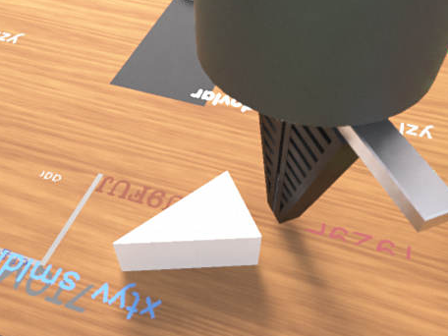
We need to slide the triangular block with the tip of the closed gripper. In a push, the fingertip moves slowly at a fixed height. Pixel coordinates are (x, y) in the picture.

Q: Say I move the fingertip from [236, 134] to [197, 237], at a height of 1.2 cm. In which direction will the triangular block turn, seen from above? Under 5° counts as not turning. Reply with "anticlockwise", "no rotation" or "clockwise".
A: clockwise
